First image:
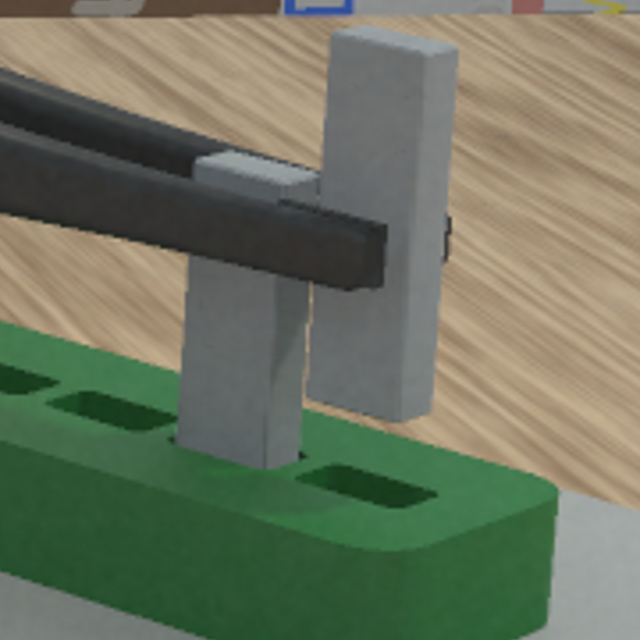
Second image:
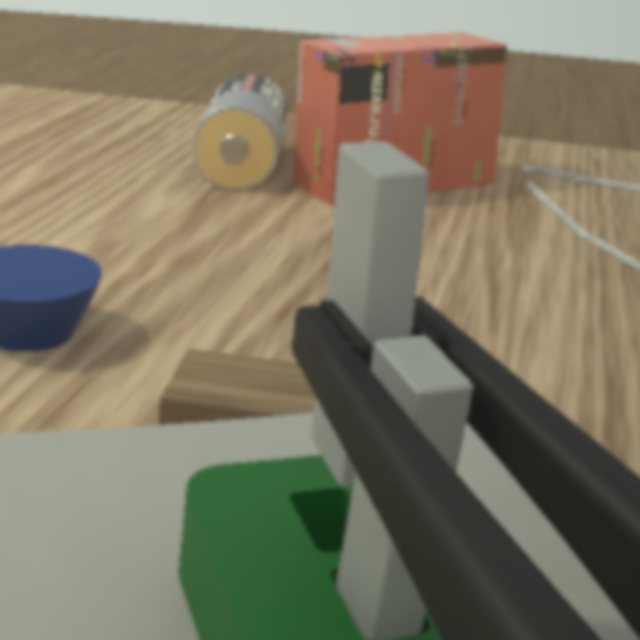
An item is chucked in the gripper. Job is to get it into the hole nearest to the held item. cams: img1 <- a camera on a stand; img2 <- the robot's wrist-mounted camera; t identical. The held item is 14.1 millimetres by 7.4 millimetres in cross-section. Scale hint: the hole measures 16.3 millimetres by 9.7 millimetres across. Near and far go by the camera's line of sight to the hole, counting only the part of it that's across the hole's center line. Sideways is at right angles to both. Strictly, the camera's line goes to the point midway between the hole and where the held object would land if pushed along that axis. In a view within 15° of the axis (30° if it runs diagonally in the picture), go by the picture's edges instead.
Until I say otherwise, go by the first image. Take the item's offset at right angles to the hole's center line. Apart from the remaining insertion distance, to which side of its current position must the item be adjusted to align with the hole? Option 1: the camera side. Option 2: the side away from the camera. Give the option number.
2
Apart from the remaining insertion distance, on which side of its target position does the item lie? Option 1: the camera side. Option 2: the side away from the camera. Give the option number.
1
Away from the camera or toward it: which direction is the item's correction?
Away from the camera.
